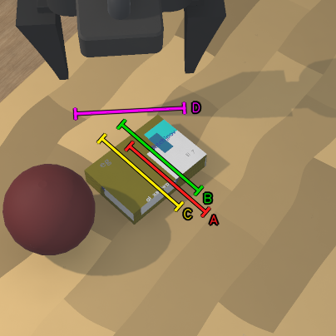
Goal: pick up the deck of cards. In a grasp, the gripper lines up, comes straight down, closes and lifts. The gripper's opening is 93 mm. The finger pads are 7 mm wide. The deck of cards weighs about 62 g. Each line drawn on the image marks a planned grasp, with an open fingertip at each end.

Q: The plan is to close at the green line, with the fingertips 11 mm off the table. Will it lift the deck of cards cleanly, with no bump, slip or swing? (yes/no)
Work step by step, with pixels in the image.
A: Open fingertips: (121, 124) and (198, 190)
Way in: clear.
The fingers overlap it by 6 mm from their tips.
Width at the pads: 57 mm
Once gripped, the pads press on it head-on.
Weight: about 62 g
Center of mass: (146, 167), 14 mm horizontally from the middle of where it's gripped
The pads can hold that.
Answer: yes
